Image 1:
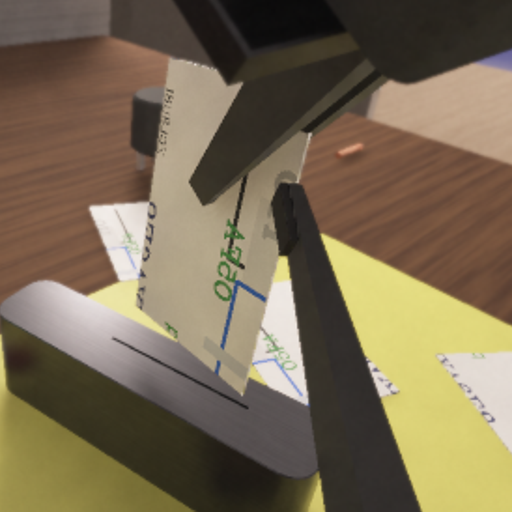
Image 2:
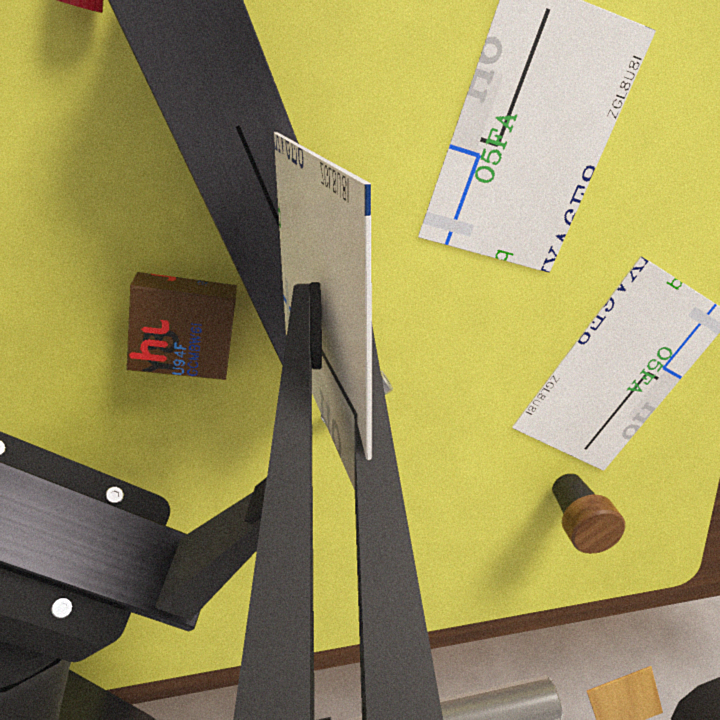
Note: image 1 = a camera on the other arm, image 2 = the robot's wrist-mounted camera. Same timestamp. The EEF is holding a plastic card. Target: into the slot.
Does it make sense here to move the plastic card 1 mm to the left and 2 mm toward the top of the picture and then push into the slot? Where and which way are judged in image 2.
No. Tilt the plastic card's tail end 6.9 degrees to the left and 2.8 degrees toward the bottom of the picture, pivoting on its tip. Twist it 19.6 degrees anticlockwise, as seen from its tail end. Then make that move, and slide it straight in.
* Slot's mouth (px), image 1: (175, 370)
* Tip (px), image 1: (183, 345)
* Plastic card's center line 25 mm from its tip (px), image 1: (196, 279)
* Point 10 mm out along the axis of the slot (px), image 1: (178, 348)
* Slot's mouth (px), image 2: (277, 220)
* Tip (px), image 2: (281, 239)
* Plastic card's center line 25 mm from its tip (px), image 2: (297, 263)
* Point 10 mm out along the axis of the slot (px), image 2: (278, 230)
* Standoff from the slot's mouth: 12 mm
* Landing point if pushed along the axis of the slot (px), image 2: (280, 227)
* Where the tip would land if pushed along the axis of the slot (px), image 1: (180, 373)
